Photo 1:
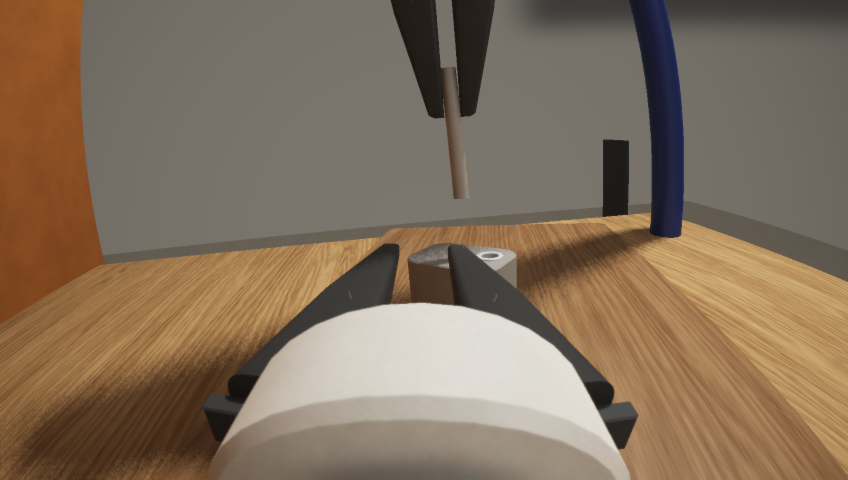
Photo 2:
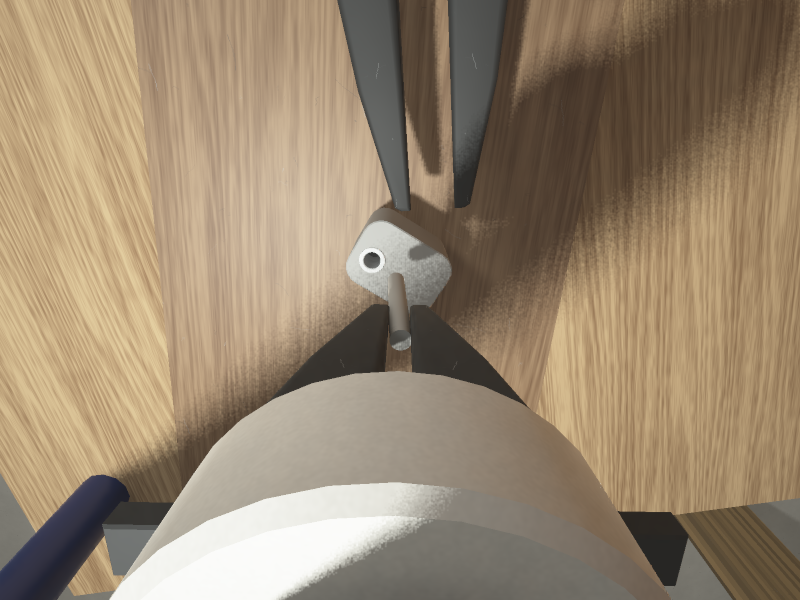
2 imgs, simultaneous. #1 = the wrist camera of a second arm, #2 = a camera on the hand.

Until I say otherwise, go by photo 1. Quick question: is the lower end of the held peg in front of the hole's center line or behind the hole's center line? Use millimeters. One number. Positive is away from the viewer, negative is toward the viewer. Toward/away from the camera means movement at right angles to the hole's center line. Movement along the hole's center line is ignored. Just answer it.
1.2
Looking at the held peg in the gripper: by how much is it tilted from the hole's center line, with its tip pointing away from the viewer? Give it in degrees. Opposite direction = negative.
-1
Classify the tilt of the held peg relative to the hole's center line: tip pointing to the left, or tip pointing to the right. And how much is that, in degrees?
right, 2 degrees
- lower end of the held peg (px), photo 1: (461, 197)
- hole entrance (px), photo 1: (489, 255)
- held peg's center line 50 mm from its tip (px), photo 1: (452, 108)
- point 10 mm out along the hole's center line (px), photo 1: (489, 238)
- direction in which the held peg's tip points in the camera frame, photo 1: [0.11, 0.97, 0.23]
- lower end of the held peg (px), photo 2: (395, 280)
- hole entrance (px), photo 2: (372, 260)
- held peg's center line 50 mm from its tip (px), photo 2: (398, 317)
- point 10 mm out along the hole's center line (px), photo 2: (370, 265)
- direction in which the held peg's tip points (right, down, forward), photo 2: [-0.03, -0.35, 0.93]
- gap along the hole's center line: 33.6 mm
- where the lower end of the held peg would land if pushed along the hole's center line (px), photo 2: (396, 263)
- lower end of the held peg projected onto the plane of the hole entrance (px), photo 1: (463, 255)
